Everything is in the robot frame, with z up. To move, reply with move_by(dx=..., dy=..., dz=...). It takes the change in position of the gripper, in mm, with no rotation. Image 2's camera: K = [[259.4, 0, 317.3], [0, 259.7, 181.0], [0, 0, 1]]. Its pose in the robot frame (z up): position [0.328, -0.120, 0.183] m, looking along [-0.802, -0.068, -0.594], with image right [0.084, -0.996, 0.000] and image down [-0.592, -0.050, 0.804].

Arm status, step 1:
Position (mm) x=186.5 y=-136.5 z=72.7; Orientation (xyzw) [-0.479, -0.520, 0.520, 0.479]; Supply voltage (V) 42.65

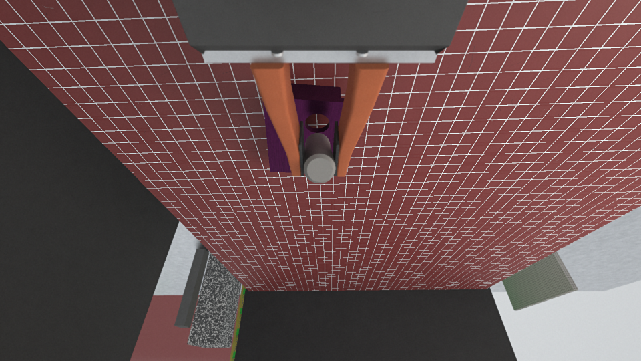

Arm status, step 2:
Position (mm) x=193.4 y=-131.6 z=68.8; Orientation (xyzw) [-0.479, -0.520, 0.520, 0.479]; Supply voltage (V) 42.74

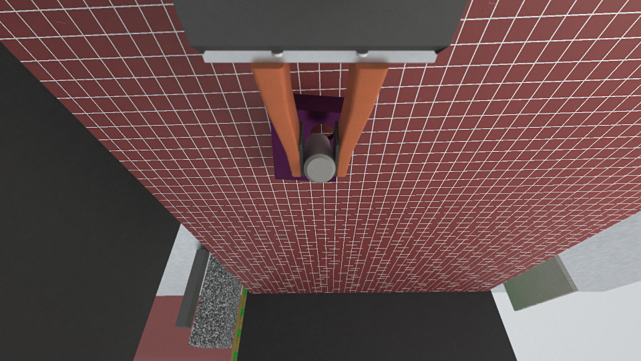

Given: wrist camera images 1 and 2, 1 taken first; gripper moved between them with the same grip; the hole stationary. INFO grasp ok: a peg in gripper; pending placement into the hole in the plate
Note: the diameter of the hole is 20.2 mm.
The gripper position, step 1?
x=186.5 y=-136.5 z=72.7
